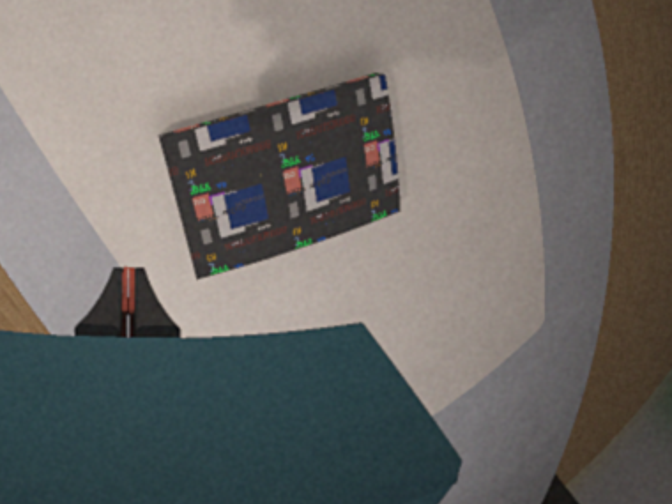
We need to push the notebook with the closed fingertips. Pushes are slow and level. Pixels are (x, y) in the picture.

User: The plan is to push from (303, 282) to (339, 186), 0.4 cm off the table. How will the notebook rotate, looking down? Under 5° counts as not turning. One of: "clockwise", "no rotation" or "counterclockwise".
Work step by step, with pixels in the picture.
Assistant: In the picture, it goes mostly up.
The center of mass is at (292, 177).
The push's line passes right of the center of mass.
Pushing up, right of the center of mass, turns it counterclockwise.
Answer: counterclockwise
